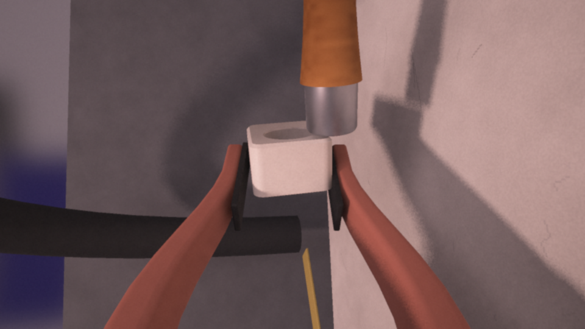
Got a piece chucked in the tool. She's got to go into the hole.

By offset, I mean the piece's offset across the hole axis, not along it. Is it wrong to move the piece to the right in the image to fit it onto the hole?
Yes

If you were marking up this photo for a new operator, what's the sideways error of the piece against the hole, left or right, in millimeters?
Right, 16.2 mm

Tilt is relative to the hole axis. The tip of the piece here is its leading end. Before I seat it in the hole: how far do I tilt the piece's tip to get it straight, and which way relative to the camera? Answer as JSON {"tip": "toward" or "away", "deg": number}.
{"tip": "toward", "deg": 6}

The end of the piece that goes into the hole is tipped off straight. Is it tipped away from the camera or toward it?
away

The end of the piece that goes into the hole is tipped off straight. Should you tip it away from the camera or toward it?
toward
